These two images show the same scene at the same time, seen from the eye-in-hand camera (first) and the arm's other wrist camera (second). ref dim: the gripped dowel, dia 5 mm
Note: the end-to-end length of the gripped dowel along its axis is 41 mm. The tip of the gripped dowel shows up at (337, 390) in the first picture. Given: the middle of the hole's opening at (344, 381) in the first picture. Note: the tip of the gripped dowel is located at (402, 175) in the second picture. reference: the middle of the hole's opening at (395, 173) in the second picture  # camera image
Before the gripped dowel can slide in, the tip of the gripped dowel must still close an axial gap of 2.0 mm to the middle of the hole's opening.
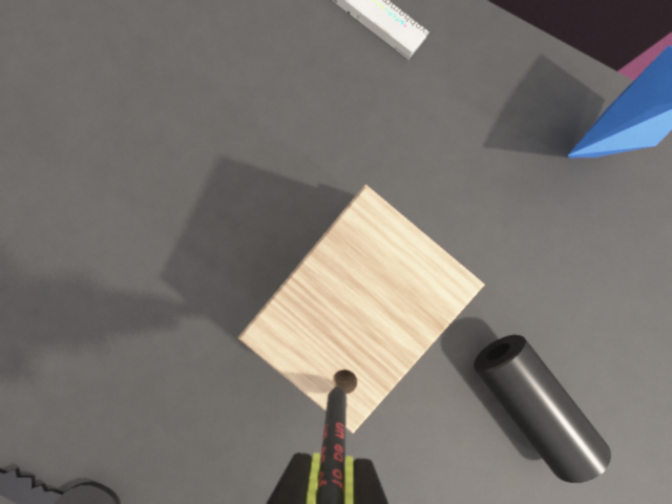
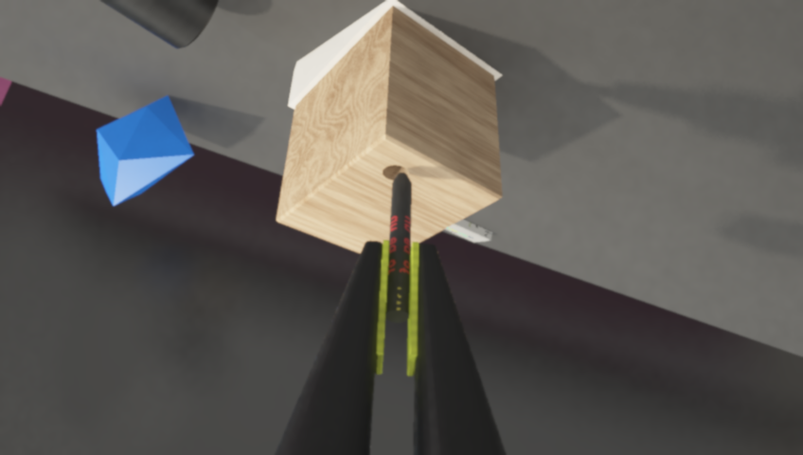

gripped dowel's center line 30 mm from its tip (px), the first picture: (330, 488)
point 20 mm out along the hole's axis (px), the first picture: (343, 420)
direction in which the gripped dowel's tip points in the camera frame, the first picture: [0.05, -0.23, 0.97]
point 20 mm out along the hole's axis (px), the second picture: (392, 241)
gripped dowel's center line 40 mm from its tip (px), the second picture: (397, 312)
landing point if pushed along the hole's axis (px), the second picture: (402, 169)
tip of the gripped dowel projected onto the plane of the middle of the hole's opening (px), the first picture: (337, 387)
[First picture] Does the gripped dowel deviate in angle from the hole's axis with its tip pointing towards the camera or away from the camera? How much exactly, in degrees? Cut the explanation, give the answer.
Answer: towards, 10°
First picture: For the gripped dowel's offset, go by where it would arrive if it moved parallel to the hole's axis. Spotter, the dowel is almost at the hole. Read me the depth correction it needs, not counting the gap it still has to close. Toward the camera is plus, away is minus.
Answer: +2 mm
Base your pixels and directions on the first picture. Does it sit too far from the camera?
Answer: Yes.
